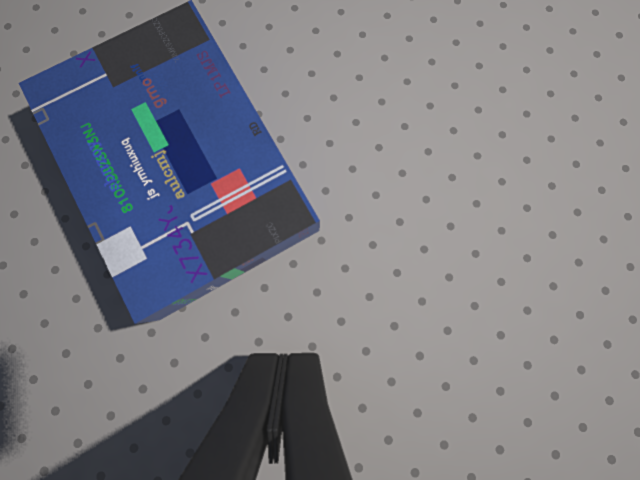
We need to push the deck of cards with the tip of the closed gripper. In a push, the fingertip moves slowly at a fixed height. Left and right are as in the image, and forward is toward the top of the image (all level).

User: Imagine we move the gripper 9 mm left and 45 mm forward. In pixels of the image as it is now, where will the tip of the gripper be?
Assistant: (257, 221)

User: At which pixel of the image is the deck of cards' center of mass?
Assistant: (175, 160)

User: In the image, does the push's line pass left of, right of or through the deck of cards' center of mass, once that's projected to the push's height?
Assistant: Right of it

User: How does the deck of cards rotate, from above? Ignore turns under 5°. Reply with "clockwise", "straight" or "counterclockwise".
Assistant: counterclockwise
